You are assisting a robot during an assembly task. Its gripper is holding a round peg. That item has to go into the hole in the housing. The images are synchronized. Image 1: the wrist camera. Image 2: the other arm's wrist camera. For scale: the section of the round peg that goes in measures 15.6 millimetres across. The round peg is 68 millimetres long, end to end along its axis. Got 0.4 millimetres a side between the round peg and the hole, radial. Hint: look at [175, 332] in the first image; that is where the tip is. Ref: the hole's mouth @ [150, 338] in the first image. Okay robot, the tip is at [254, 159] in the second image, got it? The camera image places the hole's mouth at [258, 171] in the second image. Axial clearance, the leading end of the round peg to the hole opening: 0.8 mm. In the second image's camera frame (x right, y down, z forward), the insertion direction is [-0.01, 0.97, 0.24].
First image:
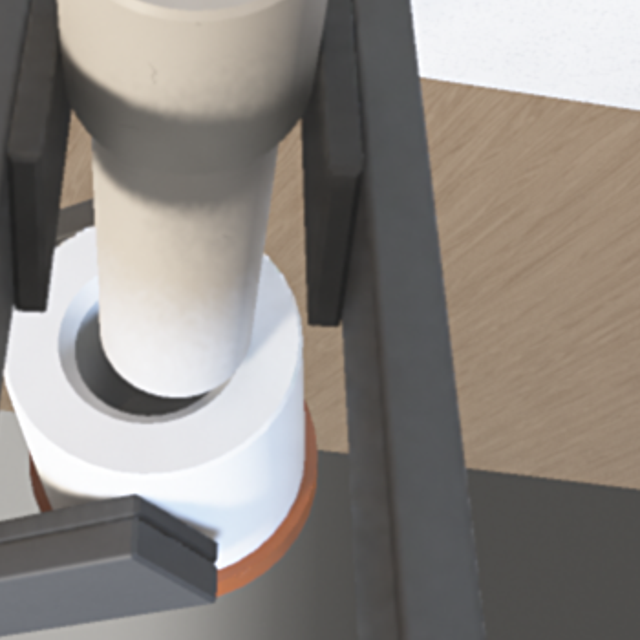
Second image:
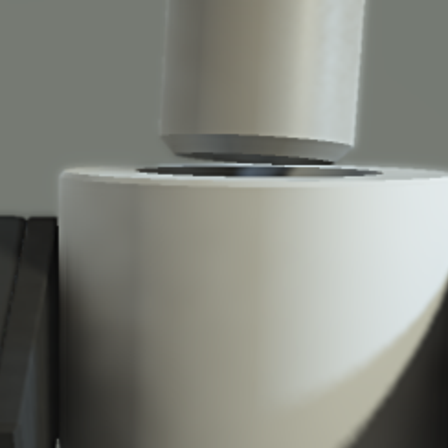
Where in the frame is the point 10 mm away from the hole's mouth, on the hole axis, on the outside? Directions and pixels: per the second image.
[262, 39]
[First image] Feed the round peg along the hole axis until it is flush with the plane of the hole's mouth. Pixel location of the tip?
[176, 336]
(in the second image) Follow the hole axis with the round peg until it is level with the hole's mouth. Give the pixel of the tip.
[254, 169]
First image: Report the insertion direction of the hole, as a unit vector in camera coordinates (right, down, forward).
[0.14, 0.51, 0.85]
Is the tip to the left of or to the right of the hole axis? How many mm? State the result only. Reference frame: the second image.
0.3 mm left
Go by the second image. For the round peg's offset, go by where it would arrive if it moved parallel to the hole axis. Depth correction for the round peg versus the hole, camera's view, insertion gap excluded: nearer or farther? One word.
nearer
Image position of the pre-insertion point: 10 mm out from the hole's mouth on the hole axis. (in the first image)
[141, 292]
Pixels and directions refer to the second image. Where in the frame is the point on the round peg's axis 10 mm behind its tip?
[263, 30]
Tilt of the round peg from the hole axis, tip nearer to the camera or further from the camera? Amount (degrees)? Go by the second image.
5° nearer
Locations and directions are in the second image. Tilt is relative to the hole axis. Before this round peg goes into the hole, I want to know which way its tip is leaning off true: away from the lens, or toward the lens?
Toward the lens
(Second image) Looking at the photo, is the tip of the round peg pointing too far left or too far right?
It's pointing too far left.
